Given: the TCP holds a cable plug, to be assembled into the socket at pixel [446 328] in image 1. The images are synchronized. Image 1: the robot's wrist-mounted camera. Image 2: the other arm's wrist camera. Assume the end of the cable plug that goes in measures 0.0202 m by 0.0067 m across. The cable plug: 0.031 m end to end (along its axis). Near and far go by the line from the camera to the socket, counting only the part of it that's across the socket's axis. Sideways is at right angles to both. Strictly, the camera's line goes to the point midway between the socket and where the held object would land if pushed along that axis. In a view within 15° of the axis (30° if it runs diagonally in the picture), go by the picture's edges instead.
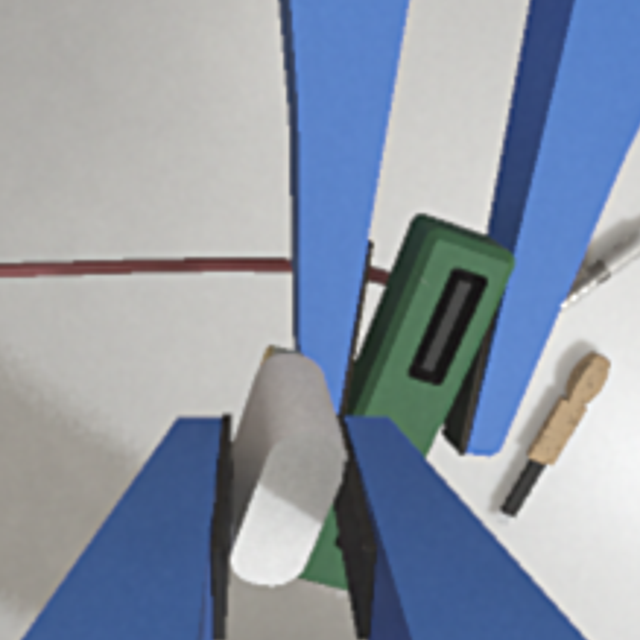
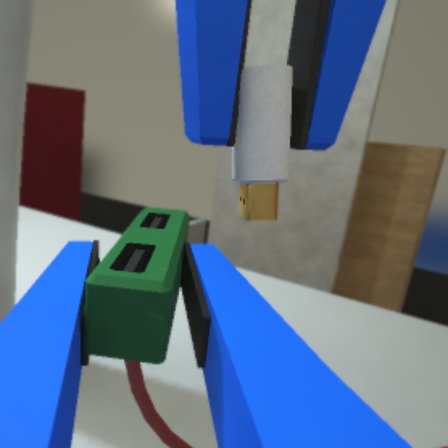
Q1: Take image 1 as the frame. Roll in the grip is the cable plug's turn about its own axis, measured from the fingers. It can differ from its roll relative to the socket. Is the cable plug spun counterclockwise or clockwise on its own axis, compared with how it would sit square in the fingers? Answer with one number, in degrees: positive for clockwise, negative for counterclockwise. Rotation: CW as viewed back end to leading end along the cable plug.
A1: 17.0
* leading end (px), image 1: [267, 401]
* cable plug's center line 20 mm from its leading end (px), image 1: [279, 467]
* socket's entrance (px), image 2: [134, 256]
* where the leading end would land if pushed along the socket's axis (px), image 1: [267, 385]
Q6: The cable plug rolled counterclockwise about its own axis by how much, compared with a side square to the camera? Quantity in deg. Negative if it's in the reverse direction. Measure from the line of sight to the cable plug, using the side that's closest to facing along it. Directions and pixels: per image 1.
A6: -26.1
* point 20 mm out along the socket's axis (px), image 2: [140, 159]
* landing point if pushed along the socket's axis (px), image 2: [252, 244]
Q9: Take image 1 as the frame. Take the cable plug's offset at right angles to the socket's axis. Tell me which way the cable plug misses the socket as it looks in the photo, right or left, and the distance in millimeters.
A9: Left, 32.1 millimeters
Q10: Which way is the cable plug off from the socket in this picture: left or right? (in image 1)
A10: left
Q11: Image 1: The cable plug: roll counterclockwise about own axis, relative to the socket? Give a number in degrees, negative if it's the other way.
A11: 1.0
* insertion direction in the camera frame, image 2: [-0.05, 0.95, 0.29]
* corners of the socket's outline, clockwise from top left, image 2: [127, 242], [156, 245], [143, 273], [108, 269]
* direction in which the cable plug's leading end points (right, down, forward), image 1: [-0.08, -0.54, 0.84]
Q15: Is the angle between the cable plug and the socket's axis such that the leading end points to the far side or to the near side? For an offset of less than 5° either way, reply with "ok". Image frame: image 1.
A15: near side
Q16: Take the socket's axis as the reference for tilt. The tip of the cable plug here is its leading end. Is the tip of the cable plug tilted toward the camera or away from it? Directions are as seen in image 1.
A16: toward
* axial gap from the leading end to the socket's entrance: 7.1 mm
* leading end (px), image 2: [256, 216]
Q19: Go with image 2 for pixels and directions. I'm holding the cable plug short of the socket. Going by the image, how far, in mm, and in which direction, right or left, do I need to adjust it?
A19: 25.9 mm, left
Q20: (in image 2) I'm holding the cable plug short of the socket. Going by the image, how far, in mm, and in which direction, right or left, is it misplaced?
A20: 25.9 mm, right
